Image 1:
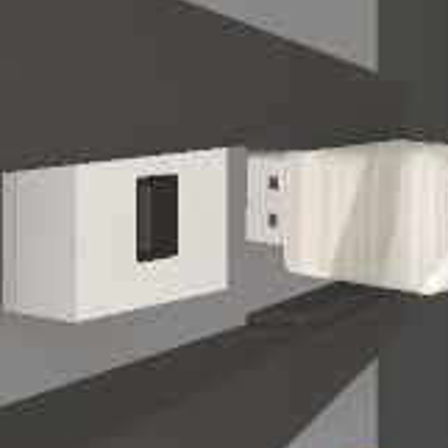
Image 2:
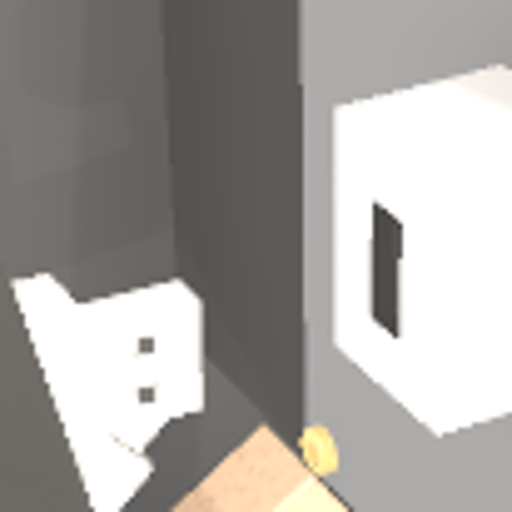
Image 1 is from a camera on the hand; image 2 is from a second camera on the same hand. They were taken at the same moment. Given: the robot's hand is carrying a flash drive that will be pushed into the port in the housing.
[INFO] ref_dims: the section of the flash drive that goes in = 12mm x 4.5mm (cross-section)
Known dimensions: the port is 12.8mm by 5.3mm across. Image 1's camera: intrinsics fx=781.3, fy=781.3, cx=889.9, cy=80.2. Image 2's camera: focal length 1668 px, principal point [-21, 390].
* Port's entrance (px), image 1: [157, 217]
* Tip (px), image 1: [263, 196]
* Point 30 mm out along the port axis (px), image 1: [296, 229]
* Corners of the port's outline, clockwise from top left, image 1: [135, 177], [178, 173], [178, 256], [135, 263]
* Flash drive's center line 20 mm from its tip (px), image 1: [362, 207]
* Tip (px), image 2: [191, 344]
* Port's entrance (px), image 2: [386, 270]
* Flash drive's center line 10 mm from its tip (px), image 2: [93, 370]
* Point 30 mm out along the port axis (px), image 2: [91, 355]
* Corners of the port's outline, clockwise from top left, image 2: [372, 198], [402, 220], [399, 341], [370, 317]
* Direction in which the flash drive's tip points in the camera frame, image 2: [0.94, -0.24, 0.24]
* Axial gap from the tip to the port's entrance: 19.0 mm
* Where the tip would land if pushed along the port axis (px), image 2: [370, 293]
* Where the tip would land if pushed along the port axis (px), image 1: [178, 190]
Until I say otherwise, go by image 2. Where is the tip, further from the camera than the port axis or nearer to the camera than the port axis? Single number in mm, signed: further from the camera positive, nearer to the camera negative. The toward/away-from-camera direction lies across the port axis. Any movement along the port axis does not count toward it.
4.3
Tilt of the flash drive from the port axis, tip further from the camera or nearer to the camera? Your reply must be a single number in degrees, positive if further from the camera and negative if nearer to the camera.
1
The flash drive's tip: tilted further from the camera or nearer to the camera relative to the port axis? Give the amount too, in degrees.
1 deg further
